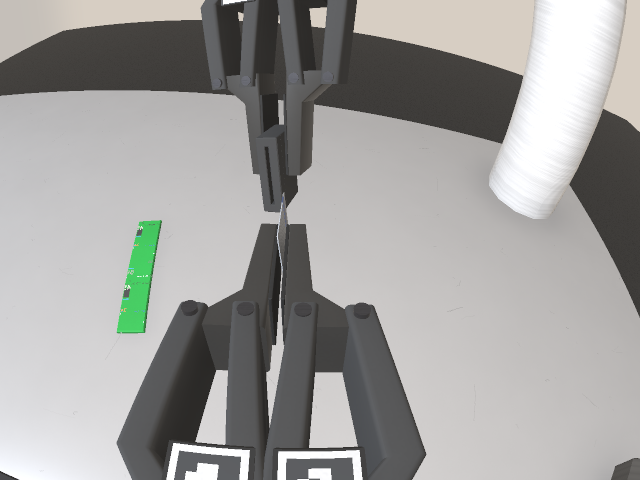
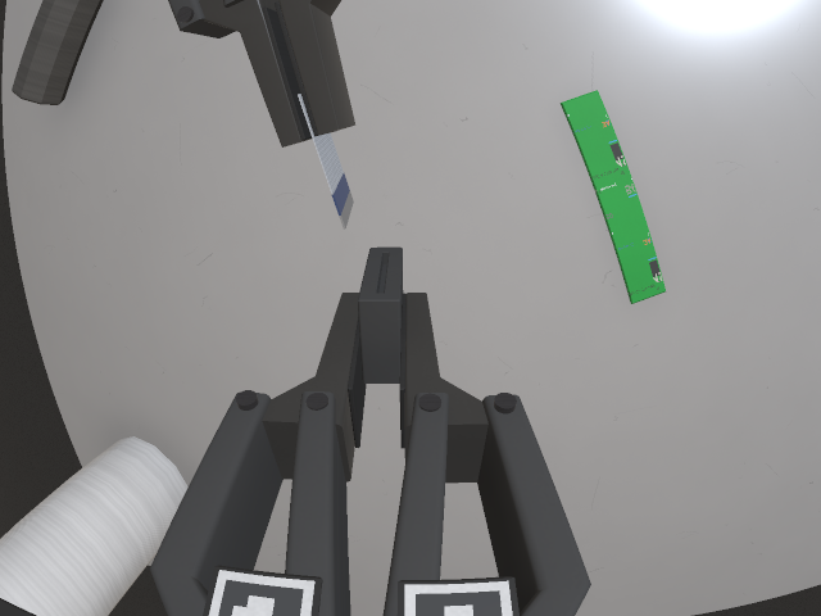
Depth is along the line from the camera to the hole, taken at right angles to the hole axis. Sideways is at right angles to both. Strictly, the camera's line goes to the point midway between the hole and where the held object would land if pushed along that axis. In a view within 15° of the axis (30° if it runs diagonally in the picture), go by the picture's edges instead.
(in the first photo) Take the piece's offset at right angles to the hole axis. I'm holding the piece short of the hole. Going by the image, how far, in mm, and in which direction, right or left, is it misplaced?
18.3 mm, right
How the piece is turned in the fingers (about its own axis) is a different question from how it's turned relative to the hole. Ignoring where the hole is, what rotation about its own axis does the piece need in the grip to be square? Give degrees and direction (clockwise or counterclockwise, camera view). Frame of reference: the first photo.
6° clockwise
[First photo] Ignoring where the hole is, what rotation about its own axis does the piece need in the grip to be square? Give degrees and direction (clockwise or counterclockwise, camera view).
6° clockwise
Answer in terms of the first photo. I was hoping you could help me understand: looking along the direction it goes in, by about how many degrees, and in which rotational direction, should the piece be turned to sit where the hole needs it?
2° clockwise
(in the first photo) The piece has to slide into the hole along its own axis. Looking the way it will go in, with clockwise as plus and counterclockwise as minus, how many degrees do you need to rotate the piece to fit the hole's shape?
+2°
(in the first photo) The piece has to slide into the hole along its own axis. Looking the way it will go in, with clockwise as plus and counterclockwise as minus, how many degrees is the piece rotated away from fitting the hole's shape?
-2°
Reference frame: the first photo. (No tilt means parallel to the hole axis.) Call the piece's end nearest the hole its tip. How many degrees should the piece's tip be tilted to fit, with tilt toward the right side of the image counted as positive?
11°
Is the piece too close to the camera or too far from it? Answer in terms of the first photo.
Too far
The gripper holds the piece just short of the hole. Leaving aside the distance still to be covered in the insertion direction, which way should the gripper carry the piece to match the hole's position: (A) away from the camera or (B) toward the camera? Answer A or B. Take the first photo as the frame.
B
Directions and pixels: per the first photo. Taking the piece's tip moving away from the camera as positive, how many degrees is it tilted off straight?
12°
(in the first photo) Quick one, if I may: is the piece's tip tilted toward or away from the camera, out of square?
Away
